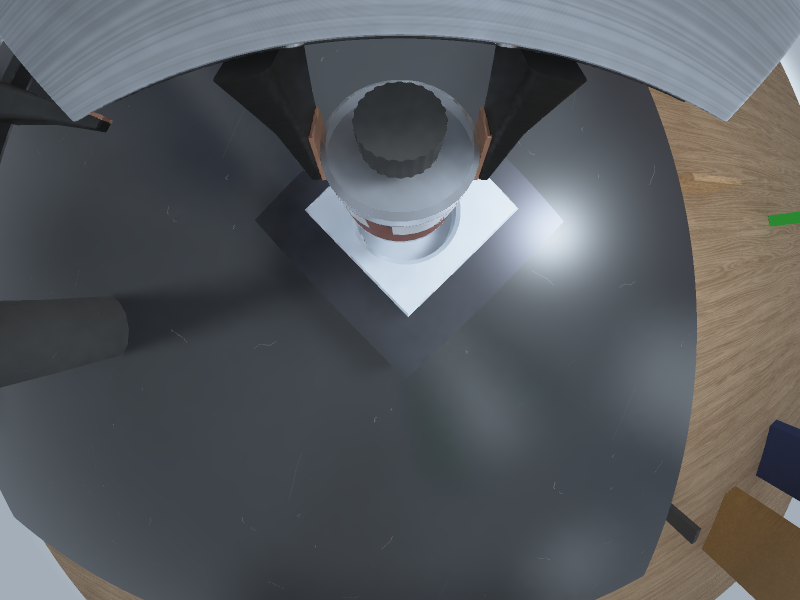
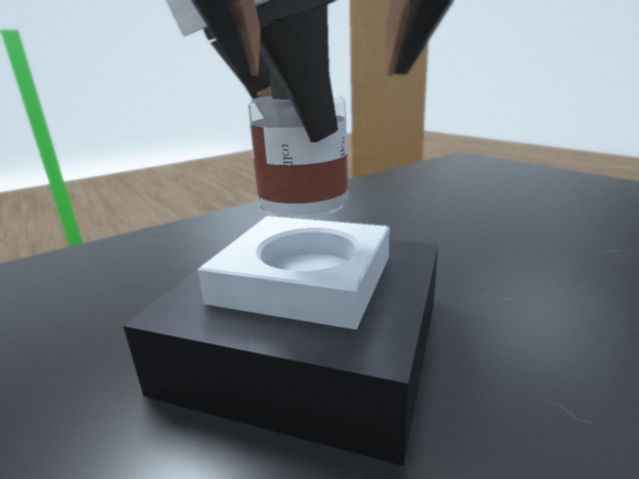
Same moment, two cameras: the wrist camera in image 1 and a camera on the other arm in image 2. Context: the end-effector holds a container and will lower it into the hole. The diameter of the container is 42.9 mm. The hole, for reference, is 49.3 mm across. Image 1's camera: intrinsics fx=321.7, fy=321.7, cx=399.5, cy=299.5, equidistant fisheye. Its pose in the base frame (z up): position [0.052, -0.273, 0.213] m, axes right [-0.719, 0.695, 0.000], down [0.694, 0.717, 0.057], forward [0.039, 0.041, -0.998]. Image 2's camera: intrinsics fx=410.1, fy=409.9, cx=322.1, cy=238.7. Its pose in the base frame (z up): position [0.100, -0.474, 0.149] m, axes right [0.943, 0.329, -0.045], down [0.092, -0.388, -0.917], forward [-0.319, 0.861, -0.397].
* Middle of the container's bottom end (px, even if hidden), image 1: (399,191)
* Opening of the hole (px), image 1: (405,209)
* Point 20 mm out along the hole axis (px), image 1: (406,198)
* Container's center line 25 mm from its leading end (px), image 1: (399,170)
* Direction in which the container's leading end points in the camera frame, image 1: [0.00, -0.06, 1.00]
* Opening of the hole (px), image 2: (307,246)
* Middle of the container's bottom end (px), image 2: (303,203)
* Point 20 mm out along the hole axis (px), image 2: (305,209)
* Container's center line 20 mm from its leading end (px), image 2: (301,162)
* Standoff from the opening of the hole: 24.2 mm
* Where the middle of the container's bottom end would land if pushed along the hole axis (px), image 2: (306,249)
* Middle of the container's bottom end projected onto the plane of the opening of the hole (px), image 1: (399,205)
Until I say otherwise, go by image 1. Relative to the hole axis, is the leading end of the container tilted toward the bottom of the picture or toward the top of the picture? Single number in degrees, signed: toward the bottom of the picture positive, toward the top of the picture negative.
0
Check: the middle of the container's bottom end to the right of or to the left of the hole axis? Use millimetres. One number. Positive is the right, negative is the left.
-2.6
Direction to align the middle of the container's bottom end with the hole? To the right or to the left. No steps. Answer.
Right
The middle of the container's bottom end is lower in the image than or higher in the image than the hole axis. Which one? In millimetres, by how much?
Higher, 1.8 mm
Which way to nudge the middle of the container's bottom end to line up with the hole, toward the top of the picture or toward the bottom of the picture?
Down
